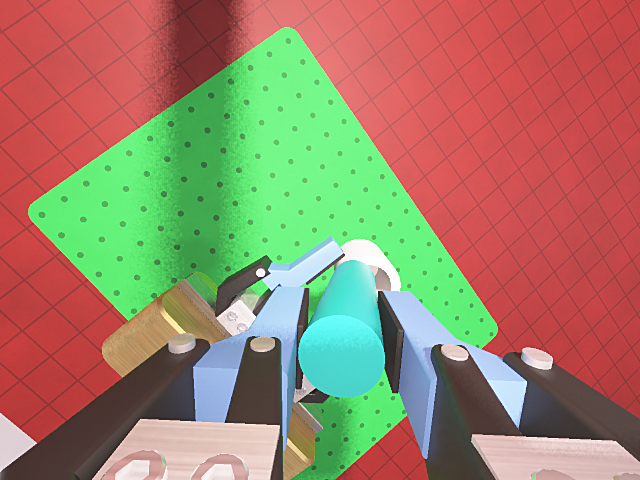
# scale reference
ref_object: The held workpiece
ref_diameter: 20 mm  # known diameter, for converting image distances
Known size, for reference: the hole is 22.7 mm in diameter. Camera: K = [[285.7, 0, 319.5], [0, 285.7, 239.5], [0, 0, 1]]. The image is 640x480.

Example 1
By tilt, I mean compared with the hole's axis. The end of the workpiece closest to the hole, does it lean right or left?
It leans right.

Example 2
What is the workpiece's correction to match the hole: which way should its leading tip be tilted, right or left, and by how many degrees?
Left, 5.6 degrees

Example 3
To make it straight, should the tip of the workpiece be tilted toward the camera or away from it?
The tip should be tilted 8.0° toward the camera.

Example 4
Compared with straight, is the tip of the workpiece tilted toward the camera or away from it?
The tip is tilted 8.0° away from the camera.

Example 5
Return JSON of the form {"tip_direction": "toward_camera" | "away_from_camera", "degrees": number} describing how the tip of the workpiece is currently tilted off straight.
{"tip_direction": "away_from_camera", "degrees": 8.0}

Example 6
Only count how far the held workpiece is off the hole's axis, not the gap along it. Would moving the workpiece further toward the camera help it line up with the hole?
No

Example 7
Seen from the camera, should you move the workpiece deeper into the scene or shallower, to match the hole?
Deeper

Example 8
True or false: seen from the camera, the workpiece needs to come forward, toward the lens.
False

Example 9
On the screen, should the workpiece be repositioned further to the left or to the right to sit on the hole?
It should be repositioned further to the right.
